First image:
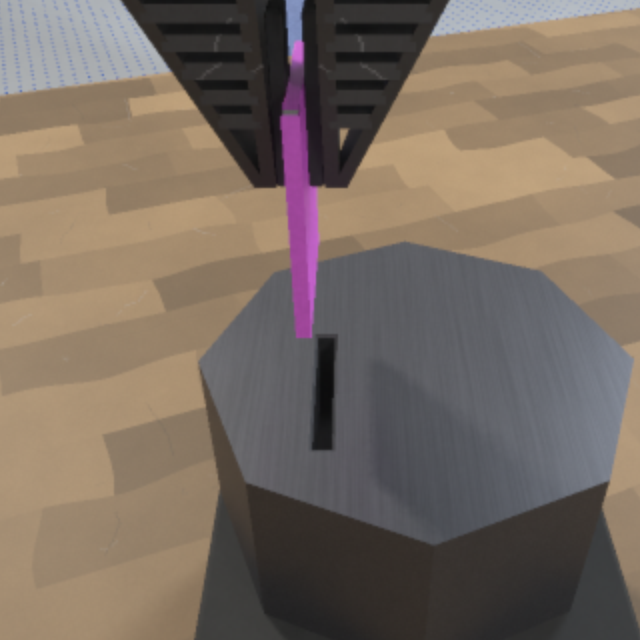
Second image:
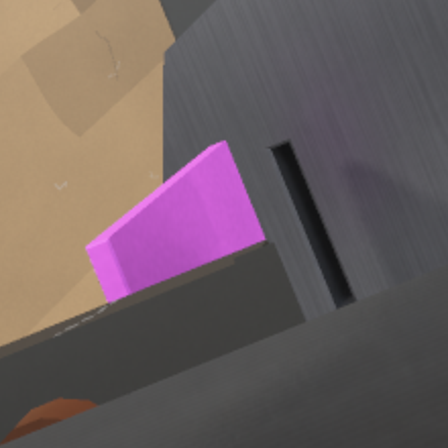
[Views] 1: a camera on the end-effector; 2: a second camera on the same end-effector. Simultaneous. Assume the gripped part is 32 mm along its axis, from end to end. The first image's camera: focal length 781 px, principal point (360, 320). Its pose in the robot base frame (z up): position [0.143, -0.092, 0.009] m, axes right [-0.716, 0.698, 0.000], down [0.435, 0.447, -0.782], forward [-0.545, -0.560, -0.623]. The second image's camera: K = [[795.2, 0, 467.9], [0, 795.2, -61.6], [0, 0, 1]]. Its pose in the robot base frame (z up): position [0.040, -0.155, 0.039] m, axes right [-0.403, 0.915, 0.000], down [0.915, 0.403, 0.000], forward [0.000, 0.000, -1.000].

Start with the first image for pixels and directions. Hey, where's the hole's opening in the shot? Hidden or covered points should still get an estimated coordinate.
(324, 387)

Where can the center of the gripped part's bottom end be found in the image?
(308, 286)

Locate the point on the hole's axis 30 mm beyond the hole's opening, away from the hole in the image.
(317, 219)

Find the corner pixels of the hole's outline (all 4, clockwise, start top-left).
(317, 336), (335, 336), (331, 448), (311, 448)

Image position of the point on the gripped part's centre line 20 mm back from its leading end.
(301, 163)

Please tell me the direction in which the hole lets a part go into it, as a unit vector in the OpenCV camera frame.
[0.00, 0.78, 0.62]

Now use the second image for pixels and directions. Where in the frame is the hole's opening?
(312, 226)

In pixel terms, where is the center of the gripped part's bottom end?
(254, 233)

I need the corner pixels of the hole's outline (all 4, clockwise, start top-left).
(270, 150), (288, 142), (354, 303), (336, 311)

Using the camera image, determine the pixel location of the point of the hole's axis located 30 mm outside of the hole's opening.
(256, 331)

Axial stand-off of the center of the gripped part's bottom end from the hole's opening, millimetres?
15.0 mm

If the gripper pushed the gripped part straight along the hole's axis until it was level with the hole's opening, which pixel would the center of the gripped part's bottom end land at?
(283, 194)

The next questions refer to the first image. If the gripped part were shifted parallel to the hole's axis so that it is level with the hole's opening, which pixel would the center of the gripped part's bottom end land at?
(312, 362)

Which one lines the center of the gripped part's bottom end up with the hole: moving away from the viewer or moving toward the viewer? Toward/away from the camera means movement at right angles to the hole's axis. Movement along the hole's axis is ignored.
Toward

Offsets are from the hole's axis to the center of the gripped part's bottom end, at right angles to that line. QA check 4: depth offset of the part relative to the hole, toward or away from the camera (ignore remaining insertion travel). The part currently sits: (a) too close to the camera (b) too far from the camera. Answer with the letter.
b

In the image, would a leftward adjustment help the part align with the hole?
No

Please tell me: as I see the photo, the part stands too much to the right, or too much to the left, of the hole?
Too much to the left

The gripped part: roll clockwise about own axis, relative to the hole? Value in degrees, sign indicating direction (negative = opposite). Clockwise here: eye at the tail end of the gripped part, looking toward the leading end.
0

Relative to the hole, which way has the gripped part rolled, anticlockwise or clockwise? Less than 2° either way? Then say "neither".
neither
